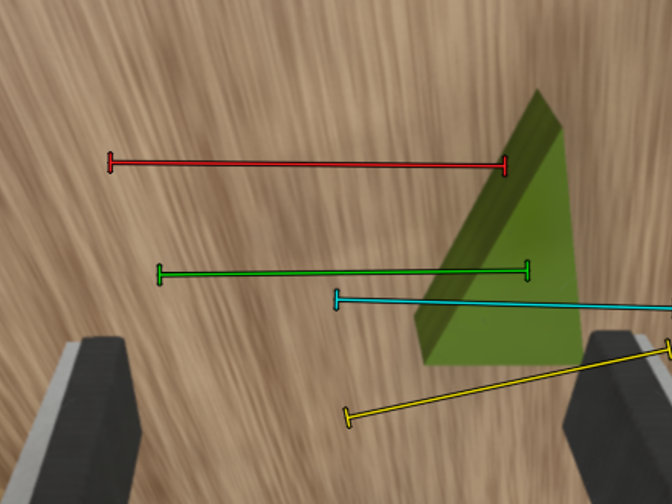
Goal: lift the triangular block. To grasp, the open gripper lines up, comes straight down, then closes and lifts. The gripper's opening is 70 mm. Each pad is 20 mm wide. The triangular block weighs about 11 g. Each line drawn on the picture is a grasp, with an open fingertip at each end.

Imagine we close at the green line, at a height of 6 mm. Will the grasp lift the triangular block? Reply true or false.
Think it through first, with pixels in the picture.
Open fingertips: [159, 274] and [527, 270]
Way in: a finger hits the triangular block at [560, 338].
Answer: false
